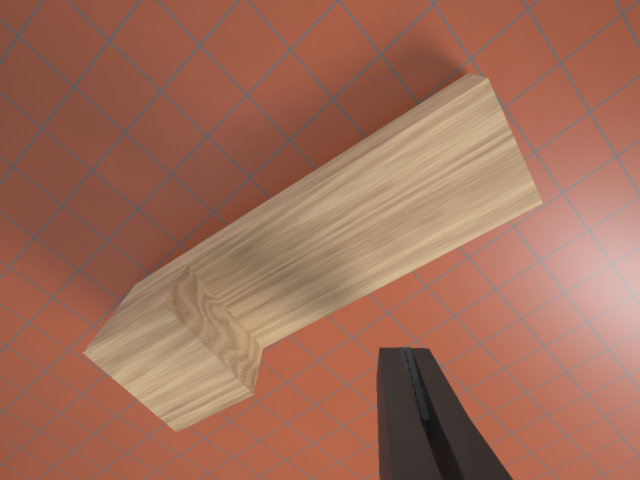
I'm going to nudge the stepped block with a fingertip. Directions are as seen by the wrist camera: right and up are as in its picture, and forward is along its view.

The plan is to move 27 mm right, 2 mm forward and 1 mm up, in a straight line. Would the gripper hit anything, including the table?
No
